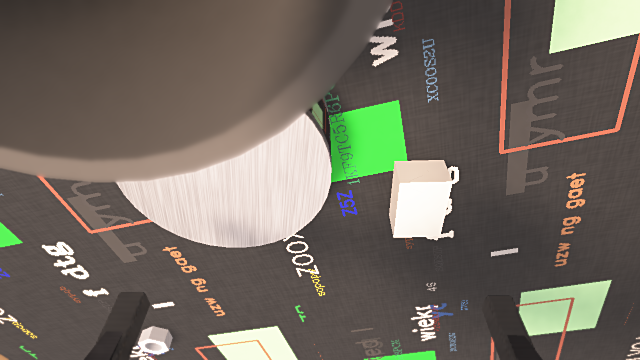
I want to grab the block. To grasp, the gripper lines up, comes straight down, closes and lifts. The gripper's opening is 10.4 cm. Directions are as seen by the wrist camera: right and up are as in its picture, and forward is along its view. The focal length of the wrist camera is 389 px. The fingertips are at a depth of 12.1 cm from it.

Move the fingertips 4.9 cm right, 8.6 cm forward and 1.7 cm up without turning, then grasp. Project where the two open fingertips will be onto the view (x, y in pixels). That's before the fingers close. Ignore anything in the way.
(311, 216) and (506, 218)

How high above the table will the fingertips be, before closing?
0.5 cm

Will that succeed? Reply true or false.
true

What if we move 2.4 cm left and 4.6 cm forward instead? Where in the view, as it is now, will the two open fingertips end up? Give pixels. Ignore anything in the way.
(139, 265) and (381, 267)

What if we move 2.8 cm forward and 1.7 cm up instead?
(180, 231) and (451, 234)

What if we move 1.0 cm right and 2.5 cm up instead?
(180, 216) and (514, 220)

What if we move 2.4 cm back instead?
(105, 327) and (523, 331)

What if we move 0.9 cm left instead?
(119, 297) and (453, 301)

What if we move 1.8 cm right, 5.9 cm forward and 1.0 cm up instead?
(244, 237) and (469, 240)

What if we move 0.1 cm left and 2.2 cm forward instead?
(172, 279) and (454, 282)
